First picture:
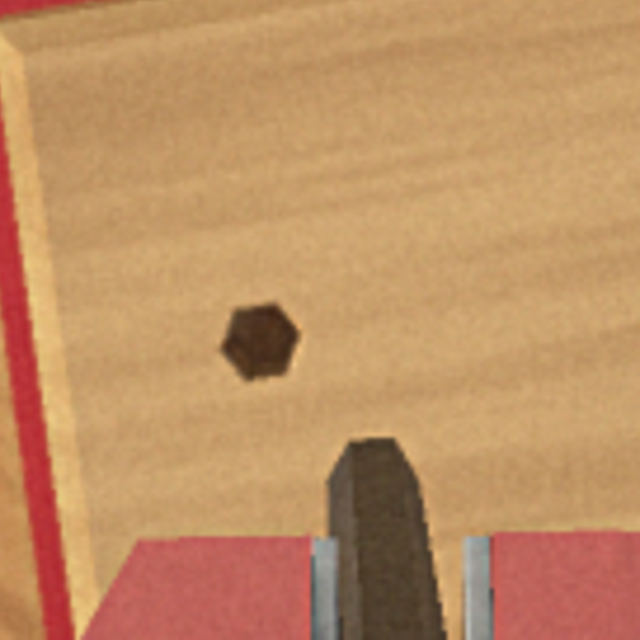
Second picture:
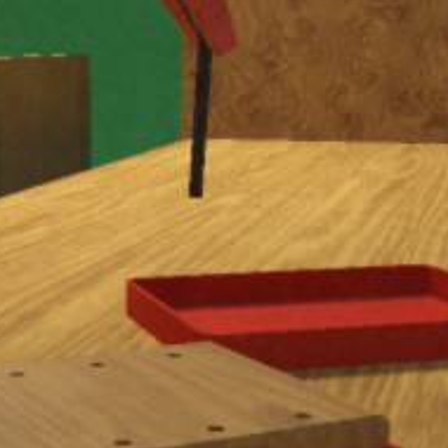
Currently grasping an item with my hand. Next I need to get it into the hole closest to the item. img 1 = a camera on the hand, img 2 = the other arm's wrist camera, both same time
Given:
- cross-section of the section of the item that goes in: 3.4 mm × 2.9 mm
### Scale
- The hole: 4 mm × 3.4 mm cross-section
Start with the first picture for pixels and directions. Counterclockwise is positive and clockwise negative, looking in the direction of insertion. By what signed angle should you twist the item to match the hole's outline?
+8°
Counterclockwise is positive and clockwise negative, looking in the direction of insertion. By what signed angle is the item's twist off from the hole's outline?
-8°
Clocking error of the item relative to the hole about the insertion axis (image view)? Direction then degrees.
CW 8 deg
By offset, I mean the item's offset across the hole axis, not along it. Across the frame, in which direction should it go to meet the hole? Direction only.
left
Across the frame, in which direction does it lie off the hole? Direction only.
right
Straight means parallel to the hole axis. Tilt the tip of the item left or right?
Right
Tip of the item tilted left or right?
Left
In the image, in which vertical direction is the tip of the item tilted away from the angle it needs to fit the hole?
Down
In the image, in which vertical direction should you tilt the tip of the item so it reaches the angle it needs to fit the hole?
Up
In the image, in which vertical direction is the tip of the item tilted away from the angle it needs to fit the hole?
Down
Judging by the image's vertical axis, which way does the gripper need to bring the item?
Down
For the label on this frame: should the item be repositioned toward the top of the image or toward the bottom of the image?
Bottom
